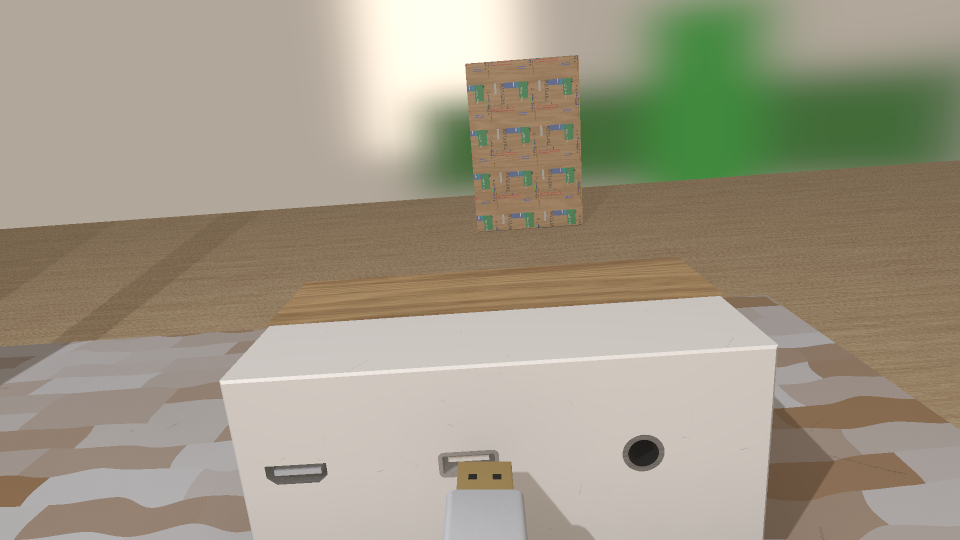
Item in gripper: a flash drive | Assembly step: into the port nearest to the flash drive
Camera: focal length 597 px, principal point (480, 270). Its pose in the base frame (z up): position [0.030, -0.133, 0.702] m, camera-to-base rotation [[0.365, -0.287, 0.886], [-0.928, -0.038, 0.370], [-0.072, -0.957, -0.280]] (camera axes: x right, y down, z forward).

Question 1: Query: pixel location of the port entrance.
(468, 463)
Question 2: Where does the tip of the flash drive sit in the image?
(484, 469)
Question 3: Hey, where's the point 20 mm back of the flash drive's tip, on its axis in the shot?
(485, 533)
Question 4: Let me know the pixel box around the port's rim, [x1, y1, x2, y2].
[441, 453, 495, 474]
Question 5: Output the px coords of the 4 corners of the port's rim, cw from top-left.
(441, 456), (494, 453), (495, 471), (443, 474)
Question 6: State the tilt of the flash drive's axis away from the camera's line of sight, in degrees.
36.0°
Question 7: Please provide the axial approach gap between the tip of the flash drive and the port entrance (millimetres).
4.1 mm
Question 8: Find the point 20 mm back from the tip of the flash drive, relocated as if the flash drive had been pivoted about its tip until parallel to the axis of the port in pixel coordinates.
(485, 531)
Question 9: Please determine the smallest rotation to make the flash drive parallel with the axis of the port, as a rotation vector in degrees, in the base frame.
[0, 1, 0]
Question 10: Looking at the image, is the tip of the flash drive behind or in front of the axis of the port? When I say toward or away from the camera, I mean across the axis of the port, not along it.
In front
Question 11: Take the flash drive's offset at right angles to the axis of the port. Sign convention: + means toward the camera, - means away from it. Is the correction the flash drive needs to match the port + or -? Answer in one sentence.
The correction is -.
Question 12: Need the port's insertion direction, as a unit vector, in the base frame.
[0.93, 0.36, 0.00]
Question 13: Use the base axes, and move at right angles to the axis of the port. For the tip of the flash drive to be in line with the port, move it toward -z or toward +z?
-z
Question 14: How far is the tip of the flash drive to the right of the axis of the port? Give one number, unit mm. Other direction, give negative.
3.7
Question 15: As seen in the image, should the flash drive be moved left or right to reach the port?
Left
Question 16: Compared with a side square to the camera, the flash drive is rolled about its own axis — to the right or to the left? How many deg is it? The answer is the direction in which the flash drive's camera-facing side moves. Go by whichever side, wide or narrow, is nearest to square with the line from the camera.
Left, 0.1°
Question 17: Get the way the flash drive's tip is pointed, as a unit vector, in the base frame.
[0.93, 0.36, 0.02]
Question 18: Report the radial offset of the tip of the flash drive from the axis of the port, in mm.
3.9 mm
